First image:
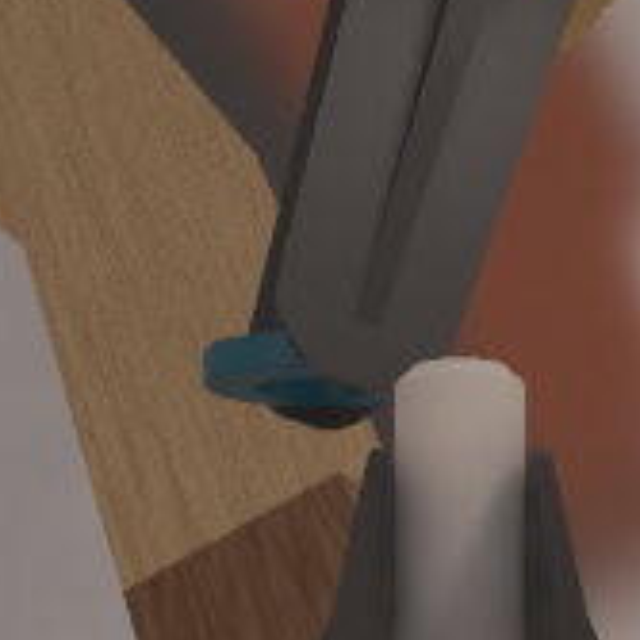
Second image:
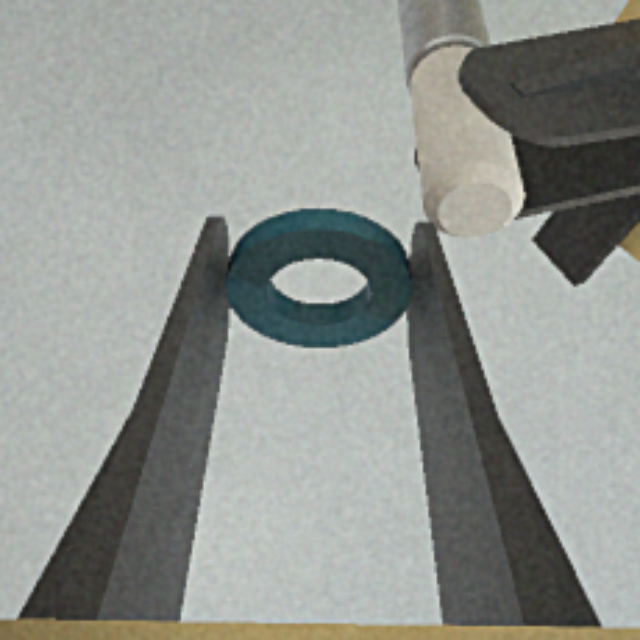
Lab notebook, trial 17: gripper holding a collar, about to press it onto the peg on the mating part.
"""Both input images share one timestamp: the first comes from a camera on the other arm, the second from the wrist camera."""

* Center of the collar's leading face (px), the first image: [315, 389]
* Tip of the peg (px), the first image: [459, 369]
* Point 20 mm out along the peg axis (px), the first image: [459, 200]
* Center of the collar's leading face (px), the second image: [319, 272]
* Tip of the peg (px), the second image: [474, 211]
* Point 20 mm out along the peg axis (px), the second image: [493, 316]
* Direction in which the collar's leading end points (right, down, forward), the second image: [0.00, -0.76, 0.65]
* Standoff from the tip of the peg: 1.2 mm
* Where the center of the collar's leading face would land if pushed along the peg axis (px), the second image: [319, 266]
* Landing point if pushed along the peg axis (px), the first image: [314, 398]

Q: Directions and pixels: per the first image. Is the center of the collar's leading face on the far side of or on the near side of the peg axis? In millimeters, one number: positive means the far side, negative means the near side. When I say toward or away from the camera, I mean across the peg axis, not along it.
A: 18.8

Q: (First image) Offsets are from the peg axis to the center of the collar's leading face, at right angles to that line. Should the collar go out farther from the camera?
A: No

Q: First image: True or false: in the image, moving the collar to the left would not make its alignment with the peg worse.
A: False

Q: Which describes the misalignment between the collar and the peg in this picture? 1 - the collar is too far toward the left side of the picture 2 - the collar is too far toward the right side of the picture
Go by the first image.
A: 1

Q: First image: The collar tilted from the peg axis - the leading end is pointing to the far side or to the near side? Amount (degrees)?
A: 1° to the far side

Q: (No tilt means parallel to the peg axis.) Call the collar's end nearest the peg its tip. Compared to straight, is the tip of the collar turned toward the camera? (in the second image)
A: Yes

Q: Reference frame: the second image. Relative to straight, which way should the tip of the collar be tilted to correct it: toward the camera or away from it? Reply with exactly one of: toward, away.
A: away
